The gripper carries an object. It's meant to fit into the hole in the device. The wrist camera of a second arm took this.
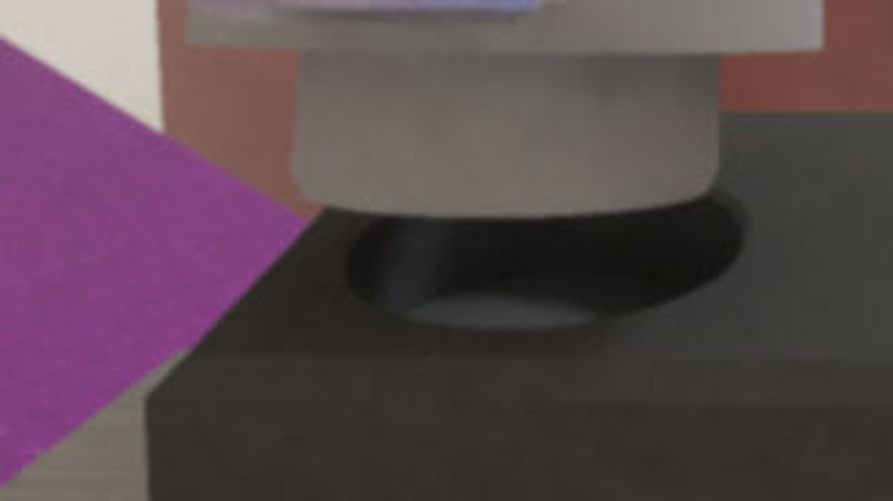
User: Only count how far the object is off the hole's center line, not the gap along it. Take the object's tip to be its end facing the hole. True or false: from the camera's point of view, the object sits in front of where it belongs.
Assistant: True
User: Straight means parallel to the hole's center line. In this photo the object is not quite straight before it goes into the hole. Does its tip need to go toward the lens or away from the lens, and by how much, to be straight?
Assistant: Away from the lens, 13°
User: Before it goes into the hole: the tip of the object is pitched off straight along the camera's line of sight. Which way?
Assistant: Toward the lens
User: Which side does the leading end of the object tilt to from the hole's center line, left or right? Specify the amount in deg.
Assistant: Left, 3 deg
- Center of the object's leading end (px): (510, 187)
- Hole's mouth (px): (548, 232)
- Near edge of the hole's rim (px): (552, 321)
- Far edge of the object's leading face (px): (510, 165)
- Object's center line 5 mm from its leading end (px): (514, 110)
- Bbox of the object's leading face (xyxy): [302, 164, 707, 216]
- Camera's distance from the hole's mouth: 10.3 cm
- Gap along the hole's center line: 6.3 mm
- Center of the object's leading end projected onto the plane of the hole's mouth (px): (512, 278)
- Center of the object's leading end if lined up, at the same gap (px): (546, 148)
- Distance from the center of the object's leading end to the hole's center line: 7.8 mm
